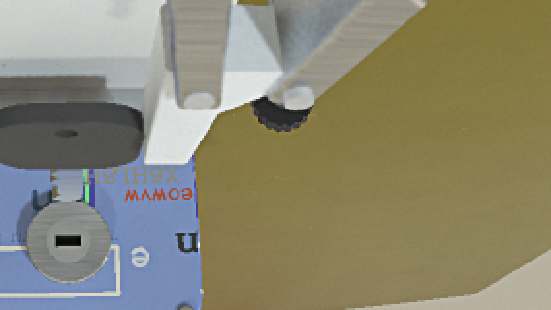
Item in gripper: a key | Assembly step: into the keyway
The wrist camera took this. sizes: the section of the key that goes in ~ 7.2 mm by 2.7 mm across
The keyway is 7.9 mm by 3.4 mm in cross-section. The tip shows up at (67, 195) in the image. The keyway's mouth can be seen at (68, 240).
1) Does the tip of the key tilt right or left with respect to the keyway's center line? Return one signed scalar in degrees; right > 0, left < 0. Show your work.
Tip at (67, 195)
50 mm back along its center line: (65, 127)
If it were straight, that would be at (66, 126)
The difference has a component of 0.8 px left
At about 5.65 px/mm, that's 0.8 / 5.65 = 0.1 mm
Its back end leans asin(0.1 / 50) = 0° that way
Answer: 0
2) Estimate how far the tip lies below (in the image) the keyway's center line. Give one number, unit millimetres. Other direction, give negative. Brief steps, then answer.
Tip at (67, 195), keyway at (68, 240)
Gap along the axis ≈ 43.5 mm
Pushed straight in, it lands at (67, 231)
Its miss has a component of 9.8 px up in the image
Scale that way ≈ 3.27 px/mm
Offset = 9.8 / 3.27 = 3.0 mm
Answer: -3.0
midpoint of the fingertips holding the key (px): (66, 136)
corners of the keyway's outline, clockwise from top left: (55, 235), (81, 235), (81, 246), (55, 246)
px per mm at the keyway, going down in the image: 3.3
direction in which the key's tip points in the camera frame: [-0.02, 0.30, 0.95]
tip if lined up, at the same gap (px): (67, 207)
